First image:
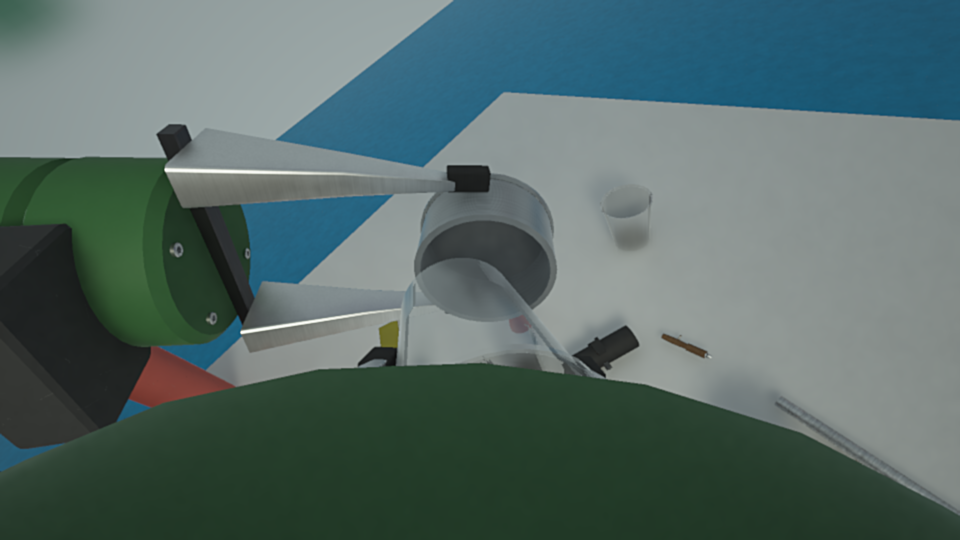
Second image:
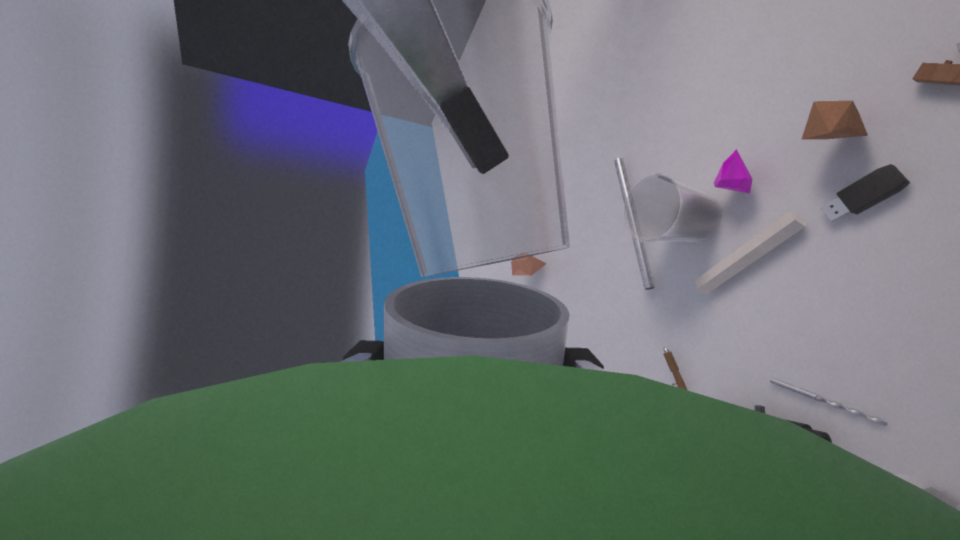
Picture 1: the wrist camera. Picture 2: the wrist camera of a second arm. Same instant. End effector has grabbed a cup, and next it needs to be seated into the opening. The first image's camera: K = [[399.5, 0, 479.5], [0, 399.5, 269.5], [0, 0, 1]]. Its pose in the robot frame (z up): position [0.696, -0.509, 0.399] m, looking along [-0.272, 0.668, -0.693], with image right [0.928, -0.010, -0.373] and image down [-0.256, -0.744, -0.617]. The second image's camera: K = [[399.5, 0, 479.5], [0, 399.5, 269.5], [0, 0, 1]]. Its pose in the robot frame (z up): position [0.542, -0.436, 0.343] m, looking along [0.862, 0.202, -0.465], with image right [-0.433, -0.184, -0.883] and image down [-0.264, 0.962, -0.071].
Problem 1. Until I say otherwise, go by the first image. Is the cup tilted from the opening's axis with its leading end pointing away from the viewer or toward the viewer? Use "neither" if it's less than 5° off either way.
away

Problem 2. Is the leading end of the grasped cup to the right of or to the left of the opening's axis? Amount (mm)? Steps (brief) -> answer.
Leading end at (458, 308), opening at (485, 274)
Gap along the axis ≈ 16.4 mm
Pushed straight in, it lands at (461, 280)
Its miss has a component of 23.4 px to the left
Scale that way ≈ 2.39 px/mm
Offset = 23.4 / 2.39 = 9.8 mm
So: 9.8 mm left

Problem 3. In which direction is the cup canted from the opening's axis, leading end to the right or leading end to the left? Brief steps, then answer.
Leading end at (458, 308)
30 mm back along its center line: (473, 356)
If it were straight, that would be at (450, 373)
The difference has a component of 21.2 px to the right
At about 3.03 px/mm, that's 21.2 / 3.03 = 7.0 mm
Its tail end leans asin(7.0 / 30) = 13° that way, so its leading end points to the left
So: left

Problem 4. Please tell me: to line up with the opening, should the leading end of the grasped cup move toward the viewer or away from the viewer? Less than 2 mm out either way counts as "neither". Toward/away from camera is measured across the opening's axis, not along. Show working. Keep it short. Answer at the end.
The first image: leading end at (458, 308), opening at (485, 274)
The second image: leading end at (495, 262), opening at (477, 302)
Let g be the gap along the axis, d the offset away from the first image's camera, and s the offset to the right in the first image
s ≈ -9.8 mm
In the first image it looks 13.8 mm out along the axis: 0.67 g + 0.74 d + 0.03 s = 13.8
In the second image it looks 12.2 mm out along the axis: 0.94 g + 0.01 d + 0.34 s = 12.2
Solving: g = 16.5 mm, d = 4.1 mm
So: toward
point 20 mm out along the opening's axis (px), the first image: (483, 309)
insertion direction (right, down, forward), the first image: [0.04, -0.66, 0.75]
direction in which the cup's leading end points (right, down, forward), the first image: [-0.21, -0.44, 0.87]
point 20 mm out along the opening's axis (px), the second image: (481, 242)
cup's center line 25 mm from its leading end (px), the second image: (478, 178)
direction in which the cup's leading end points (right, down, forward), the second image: [0.20, 0.98, 0.02]
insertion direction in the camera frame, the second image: [-0.07, 0.96, 0.26]
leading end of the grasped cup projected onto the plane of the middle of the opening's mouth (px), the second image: (491, 314)
